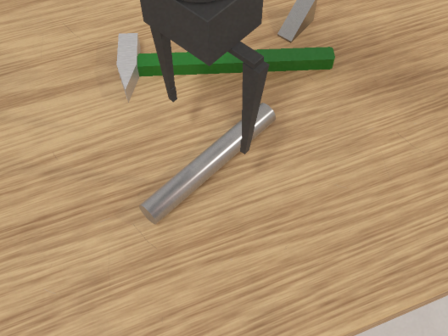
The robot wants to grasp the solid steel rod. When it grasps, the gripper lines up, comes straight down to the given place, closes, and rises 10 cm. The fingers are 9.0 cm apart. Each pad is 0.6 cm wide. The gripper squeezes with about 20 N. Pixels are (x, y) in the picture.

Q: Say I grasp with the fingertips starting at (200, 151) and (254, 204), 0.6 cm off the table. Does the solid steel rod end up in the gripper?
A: Yes
